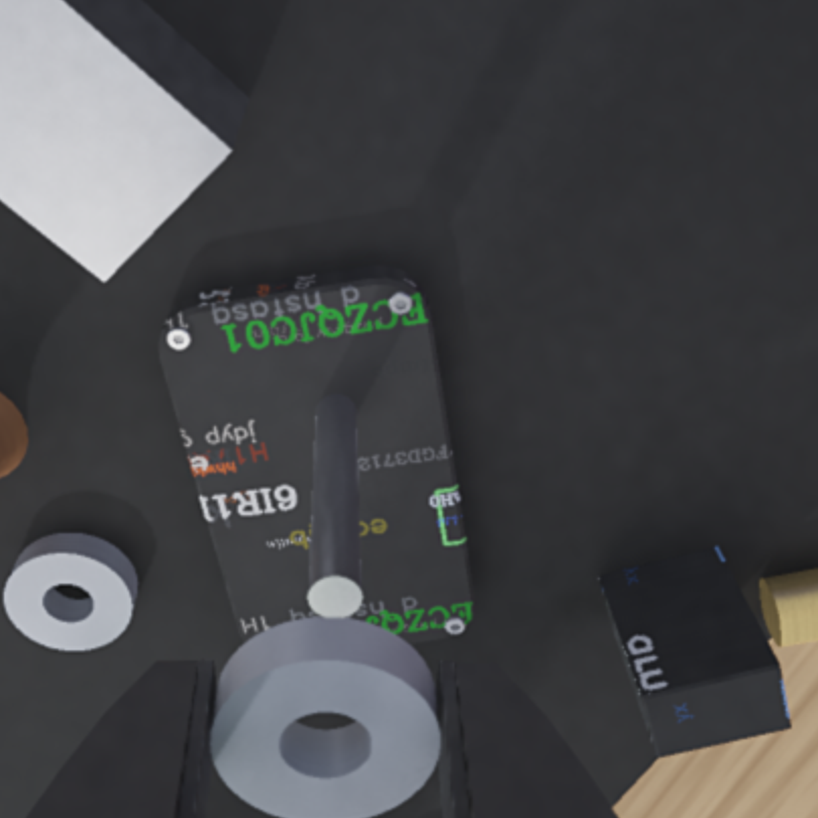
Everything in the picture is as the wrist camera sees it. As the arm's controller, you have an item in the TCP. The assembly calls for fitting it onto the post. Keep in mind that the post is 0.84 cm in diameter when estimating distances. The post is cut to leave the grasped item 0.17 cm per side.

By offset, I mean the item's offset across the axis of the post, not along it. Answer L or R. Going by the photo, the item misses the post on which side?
L
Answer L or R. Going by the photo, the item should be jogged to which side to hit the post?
R
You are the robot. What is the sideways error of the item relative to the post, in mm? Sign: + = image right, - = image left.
-1.1 mm
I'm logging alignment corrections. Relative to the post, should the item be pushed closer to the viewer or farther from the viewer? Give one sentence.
It should be pushed farther from the viewer.
